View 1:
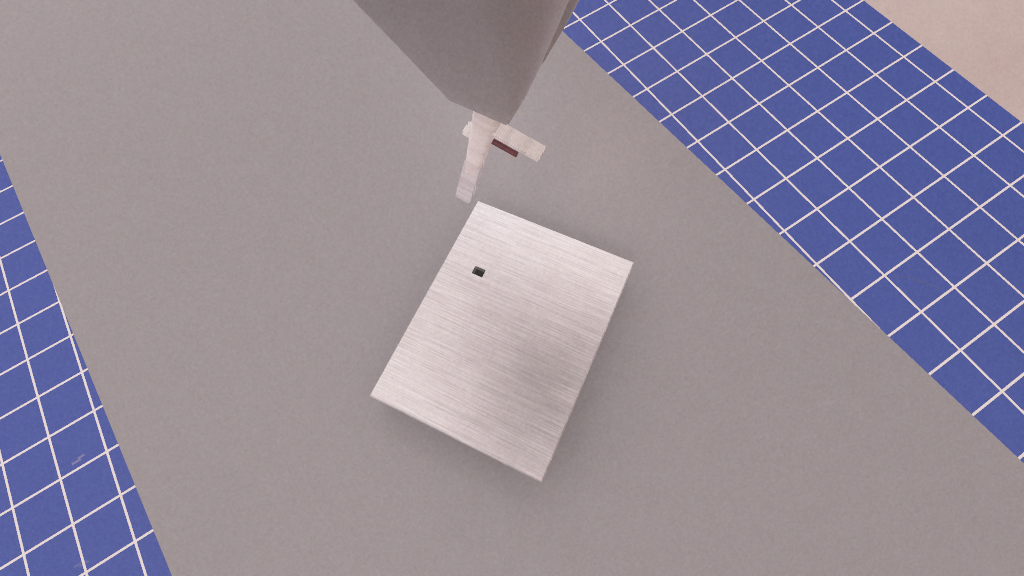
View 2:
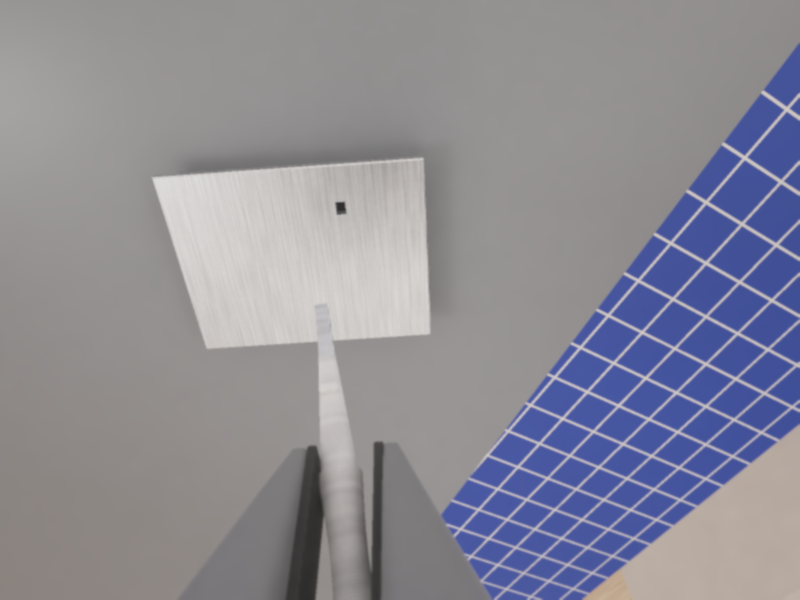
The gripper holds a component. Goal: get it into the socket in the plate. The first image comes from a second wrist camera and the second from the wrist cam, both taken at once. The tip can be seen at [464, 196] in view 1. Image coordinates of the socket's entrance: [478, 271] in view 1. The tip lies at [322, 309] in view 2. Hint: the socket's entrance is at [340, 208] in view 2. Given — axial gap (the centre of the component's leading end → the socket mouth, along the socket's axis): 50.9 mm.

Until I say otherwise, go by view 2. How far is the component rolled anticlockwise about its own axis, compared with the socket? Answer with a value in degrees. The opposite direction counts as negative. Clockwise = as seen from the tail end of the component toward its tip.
0
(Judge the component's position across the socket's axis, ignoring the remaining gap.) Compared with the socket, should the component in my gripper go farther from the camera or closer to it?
It should go closer to the camera.
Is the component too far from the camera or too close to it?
Too far from the camera, by 2.8 mm.
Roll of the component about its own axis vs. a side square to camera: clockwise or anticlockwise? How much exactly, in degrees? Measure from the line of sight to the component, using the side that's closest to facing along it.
4 degrees anticlockwise
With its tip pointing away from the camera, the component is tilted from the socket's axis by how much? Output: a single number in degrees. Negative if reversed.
-11
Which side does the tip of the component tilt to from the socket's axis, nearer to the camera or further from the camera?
Nearer
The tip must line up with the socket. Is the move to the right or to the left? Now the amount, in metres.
0.0009 m left
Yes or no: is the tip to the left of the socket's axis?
No
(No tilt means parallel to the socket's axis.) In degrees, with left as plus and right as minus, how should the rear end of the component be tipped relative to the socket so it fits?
+13°
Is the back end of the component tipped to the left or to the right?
right
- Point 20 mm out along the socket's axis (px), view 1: [470, 246]
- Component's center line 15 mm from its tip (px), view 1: [475, 158]
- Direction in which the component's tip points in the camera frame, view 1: [-0.24, 0.36, 0.90]
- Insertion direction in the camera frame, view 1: [0.05, 0.34, 0.94]
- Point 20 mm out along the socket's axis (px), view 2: [334, 236]
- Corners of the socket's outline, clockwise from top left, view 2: [334, 202], [344, 201], [346, 214], [336, 215]
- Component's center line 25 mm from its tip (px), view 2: [333, 412]
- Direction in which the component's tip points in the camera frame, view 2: [-0.18, -0.69, 0.70]
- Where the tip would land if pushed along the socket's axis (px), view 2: [341, 217]
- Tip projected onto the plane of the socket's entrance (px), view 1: [486, 274]
